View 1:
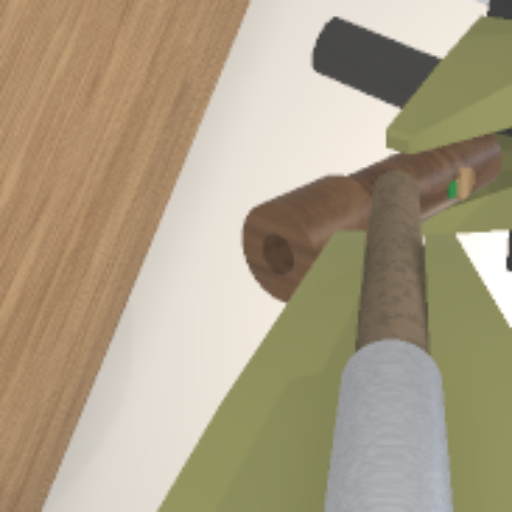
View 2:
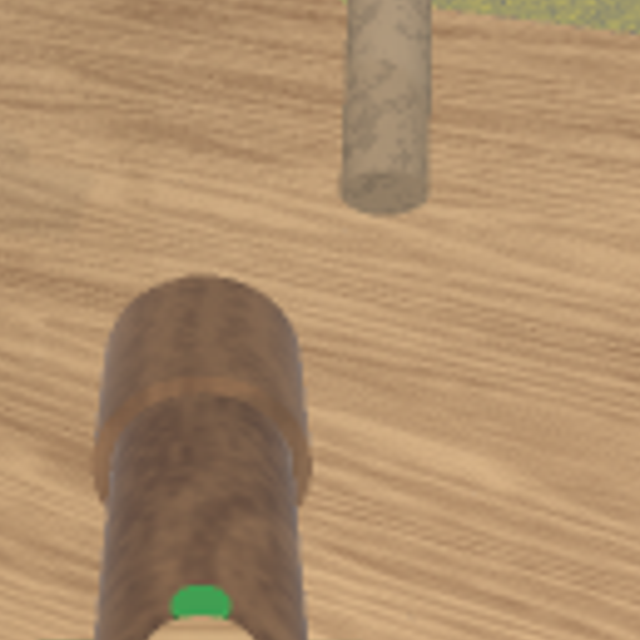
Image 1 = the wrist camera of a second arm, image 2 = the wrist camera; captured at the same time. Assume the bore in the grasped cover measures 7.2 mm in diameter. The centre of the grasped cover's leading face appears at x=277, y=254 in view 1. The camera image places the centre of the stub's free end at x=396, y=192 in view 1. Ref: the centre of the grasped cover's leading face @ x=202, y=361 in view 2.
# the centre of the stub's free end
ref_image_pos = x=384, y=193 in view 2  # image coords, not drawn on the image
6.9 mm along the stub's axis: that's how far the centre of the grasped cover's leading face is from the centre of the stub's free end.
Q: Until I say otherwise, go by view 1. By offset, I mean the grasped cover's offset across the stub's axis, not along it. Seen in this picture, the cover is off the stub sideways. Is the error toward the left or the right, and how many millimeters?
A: Toward the left, 16.0 mm

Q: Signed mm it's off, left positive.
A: 16.0 mm

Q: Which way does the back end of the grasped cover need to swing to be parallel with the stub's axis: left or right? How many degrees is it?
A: 34° left

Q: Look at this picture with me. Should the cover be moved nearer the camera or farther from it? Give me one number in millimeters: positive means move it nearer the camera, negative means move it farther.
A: +17.2 mm

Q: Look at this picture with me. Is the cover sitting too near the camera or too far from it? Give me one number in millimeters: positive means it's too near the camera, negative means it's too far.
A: -17.2 mm

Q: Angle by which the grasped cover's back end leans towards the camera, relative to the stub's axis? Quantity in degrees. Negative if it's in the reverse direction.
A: 11

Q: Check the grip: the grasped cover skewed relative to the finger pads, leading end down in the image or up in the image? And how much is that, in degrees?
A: 0°
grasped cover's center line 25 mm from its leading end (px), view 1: x=371, y=207
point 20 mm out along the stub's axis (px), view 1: x=396, y=154
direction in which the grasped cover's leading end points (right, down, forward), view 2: [0.01, -0.55, 0.84]
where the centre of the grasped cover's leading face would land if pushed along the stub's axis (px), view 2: x=207, y=292
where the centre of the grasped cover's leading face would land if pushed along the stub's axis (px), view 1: x=271, y=272
